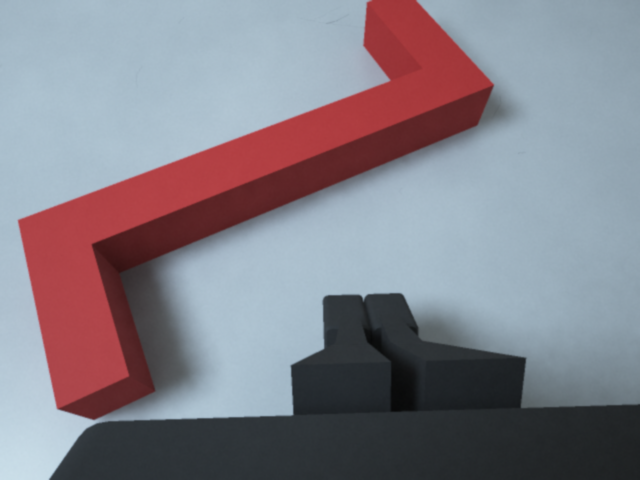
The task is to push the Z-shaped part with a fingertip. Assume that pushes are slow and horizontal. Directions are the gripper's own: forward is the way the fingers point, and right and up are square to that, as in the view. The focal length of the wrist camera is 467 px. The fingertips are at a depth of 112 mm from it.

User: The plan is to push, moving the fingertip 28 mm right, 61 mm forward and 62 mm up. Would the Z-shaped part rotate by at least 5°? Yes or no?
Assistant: Yes

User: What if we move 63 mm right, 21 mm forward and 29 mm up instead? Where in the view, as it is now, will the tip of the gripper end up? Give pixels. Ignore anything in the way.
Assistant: [592, 184]

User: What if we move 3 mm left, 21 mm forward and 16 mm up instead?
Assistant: [345, 240]
